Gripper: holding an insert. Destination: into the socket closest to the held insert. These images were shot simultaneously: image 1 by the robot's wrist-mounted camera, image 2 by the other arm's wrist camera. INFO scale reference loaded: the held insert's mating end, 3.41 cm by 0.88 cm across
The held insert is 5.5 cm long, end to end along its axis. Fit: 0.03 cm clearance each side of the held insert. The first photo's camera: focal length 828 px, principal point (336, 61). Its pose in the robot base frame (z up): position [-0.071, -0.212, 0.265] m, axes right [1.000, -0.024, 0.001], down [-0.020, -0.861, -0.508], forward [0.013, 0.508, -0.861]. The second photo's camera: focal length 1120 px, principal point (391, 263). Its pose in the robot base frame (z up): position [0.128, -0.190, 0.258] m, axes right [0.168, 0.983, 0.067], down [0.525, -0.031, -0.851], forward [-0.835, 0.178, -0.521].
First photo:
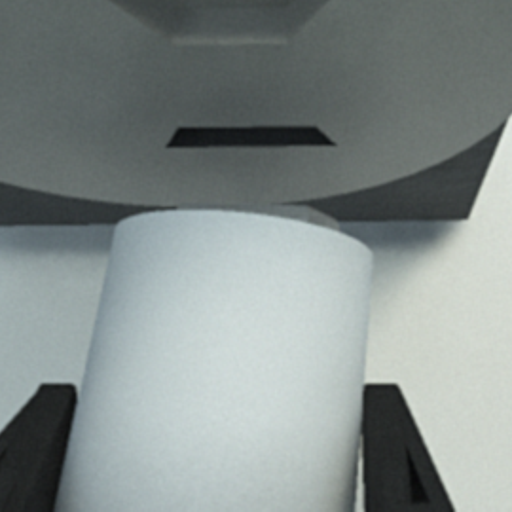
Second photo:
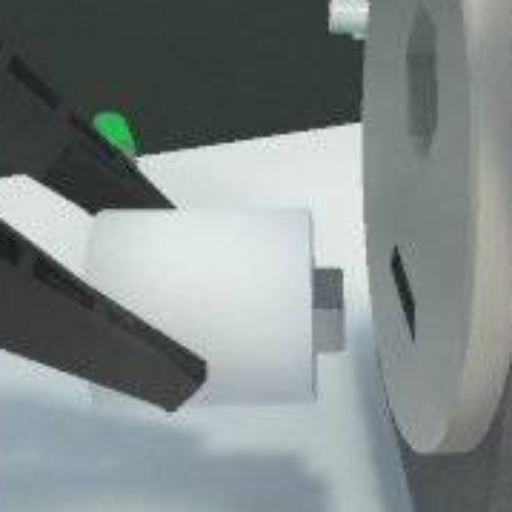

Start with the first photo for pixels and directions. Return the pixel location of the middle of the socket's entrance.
(249, 137)
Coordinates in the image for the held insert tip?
(249, 210)
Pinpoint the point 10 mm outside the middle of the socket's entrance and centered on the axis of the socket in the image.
(247, 184)
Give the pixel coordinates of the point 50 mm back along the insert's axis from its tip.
(207, 504)
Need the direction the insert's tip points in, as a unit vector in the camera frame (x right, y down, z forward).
[0.09, -0.88, 0.46]
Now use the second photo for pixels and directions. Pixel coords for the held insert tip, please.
(343, 304)
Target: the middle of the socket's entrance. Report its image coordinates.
(403, 288)
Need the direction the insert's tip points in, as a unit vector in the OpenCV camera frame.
[1.00, -0.02, 0.05]
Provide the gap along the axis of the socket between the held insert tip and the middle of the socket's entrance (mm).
13.8 mm
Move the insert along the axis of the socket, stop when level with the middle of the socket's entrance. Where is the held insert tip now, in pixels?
(402, 302)
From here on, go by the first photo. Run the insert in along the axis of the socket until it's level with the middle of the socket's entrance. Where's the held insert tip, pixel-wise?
(252, 145)
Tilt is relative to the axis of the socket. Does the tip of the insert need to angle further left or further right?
Further left
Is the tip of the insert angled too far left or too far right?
Too far right
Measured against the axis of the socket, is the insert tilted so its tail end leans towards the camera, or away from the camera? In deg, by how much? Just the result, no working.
away, 3.8 degrees
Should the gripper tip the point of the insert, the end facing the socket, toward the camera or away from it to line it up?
Away from it
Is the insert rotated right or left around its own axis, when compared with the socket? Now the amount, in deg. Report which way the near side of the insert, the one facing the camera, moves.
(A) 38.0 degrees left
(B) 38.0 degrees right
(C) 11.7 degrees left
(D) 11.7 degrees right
C
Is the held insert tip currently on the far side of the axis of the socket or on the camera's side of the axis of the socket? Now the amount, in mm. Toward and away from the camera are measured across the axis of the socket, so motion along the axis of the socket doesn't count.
far side, 3.8 mm
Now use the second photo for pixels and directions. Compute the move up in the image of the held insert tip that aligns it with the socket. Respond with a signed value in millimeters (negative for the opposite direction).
3.3
